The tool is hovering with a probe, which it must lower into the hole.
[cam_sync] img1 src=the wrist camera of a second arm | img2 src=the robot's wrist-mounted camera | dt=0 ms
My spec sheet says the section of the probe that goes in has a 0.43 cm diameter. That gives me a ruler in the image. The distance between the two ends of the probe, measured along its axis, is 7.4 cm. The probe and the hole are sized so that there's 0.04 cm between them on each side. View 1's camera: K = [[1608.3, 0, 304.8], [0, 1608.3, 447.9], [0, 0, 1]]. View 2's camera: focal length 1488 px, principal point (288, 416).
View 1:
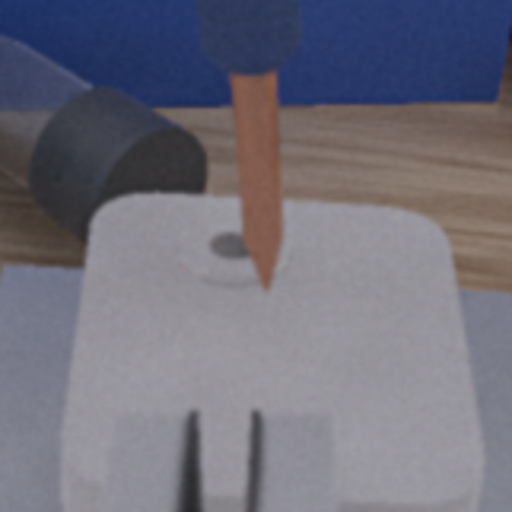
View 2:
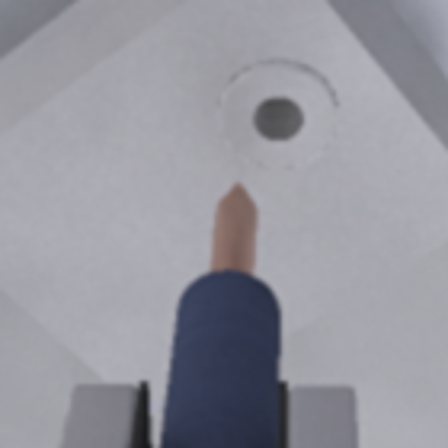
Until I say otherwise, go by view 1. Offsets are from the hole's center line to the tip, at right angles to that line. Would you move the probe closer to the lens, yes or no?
No
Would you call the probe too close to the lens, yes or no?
Yes
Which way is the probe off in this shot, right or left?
It's off to the right.
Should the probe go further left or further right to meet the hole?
left
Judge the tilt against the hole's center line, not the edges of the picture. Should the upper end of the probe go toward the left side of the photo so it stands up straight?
No
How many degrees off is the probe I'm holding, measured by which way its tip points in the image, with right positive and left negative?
7°
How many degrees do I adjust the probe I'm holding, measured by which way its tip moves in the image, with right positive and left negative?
-7°
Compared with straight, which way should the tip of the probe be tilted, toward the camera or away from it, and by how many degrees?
Away from the camera, 4°
